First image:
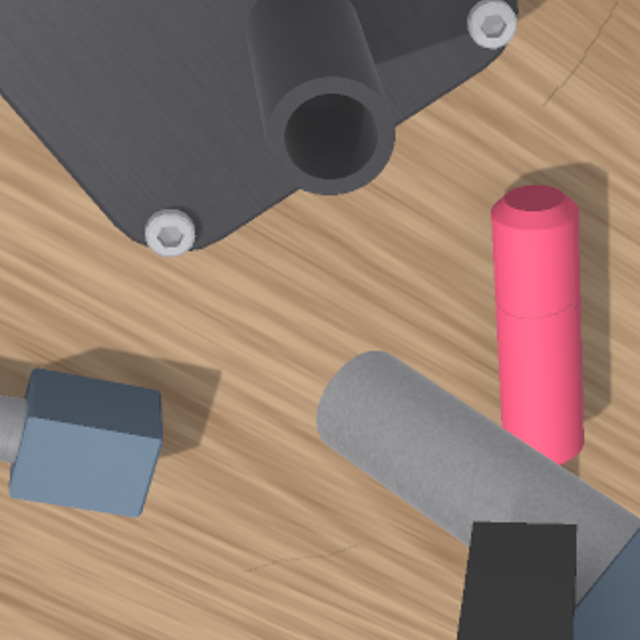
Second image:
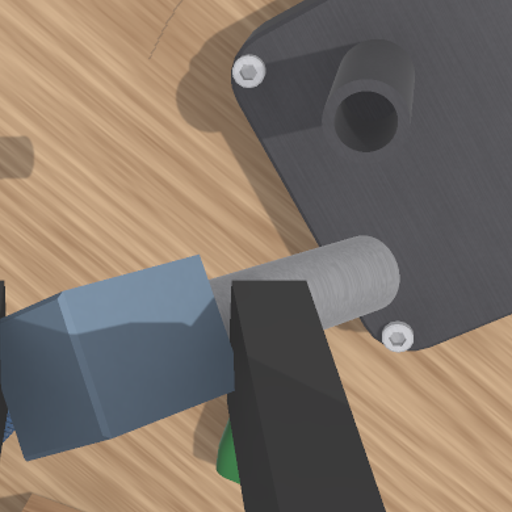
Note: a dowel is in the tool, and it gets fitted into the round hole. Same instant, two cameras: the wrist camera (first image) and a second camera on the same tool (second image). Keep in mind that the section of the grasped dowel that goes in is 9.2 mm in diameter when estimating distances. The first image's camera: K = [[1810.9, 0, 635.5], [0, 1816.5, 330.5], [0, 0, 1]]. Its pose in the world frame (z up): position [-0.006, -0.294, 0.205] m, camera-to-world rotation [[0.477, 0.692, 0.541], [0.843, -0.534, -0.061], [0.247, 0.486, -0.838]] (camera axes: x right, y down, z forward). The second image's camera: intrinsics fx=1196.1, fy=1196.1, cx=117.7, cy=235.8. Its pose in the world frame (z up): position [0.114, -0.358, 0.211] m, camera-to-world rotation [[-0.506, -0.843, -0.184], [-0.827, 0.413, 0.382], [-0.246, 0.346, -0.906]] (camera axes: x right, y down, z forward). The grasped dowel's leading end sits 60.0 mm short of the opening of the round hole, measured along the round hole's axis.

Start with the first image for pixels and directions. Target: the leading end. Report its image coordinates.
(360, 400)
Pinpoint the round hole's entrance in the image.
(331, 137)
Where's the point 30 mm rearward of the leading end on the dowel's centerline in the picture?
(619, 578)
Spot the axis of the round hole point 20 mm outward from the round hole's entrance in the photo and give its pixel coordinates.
(351, 214)
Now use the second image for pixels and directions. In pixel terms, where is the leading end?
(367, 273)
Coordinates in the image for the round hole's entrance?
(365, 121)
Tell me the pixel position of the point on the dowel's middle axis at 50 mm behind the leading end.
(46, 378)
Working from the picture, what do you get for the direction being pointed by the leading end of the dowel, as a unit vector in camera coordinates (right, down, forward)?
[0.73, -0.17, 0.66]
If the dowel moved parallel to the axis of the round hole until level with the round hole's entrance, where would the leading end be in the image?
(388, 137)
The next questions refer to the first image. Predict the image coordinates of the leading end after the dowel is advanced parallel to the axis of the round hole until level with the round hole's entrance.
(295, 119)
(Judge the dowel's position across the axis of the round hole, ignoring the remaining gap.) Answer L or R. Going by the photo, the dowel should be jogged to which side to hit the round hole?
R
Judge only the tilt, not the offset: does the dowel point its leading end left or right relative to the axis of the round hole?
Left
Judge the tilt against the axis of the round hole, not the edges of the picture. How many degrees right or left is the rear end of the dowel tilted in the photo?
31° right.
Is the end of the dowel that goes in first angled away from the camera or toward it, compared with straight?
toward
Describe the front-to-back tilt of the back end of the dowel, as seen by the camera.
Leaning away from the camera
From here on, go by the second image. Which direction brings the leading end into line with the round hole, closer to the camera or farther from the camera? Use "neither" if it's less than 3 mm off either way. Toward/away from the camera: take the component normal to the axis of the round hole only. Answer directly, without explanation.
neither
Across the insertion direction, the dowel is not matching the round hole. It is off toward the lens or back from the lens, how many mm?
Back from the lens, 2.0 mm.
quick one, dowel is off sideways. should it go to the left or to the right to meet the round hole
to the left
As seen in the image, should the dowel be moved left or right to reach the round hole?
Left
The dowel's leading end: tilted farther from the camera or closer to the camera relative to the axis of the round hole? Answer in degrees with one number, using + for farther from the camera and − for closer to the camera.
1
